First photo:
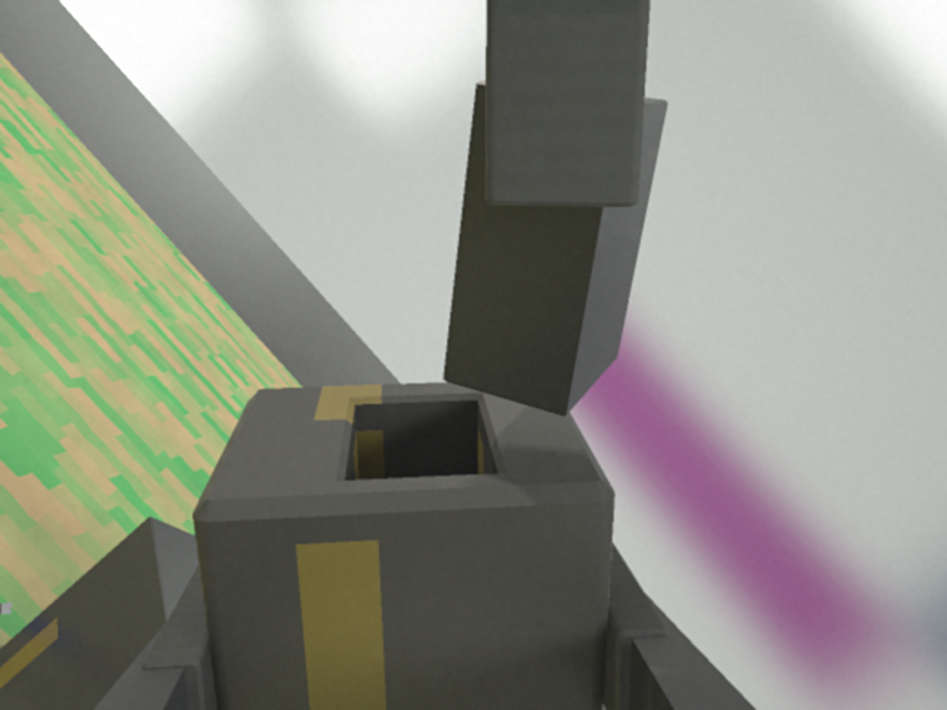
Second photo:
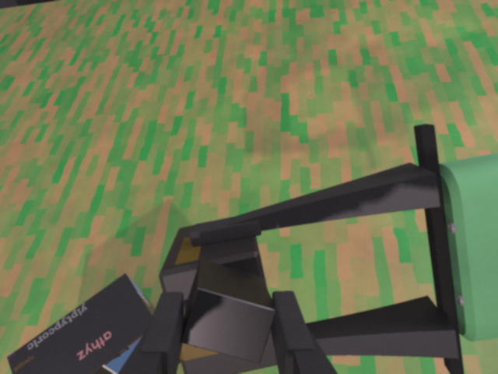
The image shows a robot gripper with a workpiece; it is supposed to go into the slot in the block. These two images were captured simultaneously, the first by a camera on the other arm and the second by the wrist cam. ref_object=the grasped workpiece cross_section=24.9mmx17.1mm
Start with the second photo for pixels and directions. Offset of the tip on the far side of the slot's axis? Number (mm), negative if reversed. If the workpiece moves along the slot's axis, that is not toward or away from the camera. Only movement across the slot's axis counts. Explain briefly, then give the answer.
The second photo: tip at (224, 288), slot at (223, 316)
The first photo: tip at (536, 369), slot at (419, 430)
Let g be the gap along the axis, d the offset away from the second photo's camera, and s the offset to the right in the second photo
s ≈ 0.1 mm
In the second photo it looks -10.3 mm out along the axis: 0.47 g + 0.89 d = -10.3
In the first photo it looks 8.0 mm out along the axis: 0.92 g + 0.09 d - 0.39 s = 8.0
Solving: g = 10.4 mm, d = -17.1 mm
Answer: -17.1
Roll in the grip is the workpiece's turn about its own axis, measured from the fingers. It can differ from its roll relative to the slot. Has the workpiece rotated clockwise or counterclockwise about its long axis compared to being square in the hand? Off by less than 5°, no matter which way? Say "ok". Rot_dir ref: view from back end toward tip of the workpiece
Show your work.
Across its tip, its midline runs from (193, 279) to (255, 297)
Square in the fingers, that would run from (192, 289) to (256, 288)
So it's rolled about 17° clockwise
Answer: clockwise
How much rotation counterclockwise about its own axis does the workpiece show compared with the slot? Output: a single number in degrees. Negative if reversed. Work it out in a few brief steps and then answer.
Across its tip, its midline runs from (193, 279) to (255, 297)
Matched to the slot, that would run from (193, 296) to (255, 281)
So it's rolled about 30° clockwise
Answer: -30
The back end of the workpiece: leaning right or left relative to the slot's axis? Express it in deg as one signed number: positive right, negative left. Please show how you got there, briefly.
Tip at (224, 288)
30 mm back along its center line: (227, 317)
If it were straight, that would be at (223, 329)
The difference has a component of 3.8 px right
At about 3.18 px/mm, that's 3.8 / 3.18 = 1.2 mm
Its back end leans asin(1.2 / 30) = 2° that way, so its tip points left
Answer: 2
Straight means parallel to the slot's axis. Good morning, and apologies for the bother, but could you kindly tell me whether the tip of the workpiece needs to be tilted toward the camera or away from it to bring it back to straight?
Toward
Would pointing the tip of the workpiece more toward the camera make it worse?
No
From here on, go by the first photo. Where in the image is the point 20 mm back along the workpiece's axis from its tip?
(558, 230)
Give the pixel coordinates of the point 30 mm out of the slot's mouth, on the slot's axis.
(413, 227)
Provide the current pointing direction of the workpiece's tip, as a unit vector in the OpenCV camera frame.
[-0.12, 0.93, 0.36]
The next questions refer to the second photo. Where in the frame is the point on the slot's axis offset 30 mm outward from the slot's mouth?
(222, 359)
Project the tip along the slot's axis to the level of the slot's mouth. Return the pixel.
(224, 278)
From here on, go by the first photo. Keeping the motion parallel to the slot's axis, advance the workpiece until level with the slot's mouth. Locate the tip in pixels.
(534, 437)
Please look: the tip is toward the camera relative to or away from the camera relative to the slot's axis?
toward
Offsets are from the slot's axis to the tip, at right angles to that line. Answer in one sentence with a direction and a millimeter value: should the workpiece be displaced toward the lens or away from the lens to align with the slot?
It should be displaced 2.4 mm away from the lens.
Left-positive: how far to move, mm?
16.9 mm
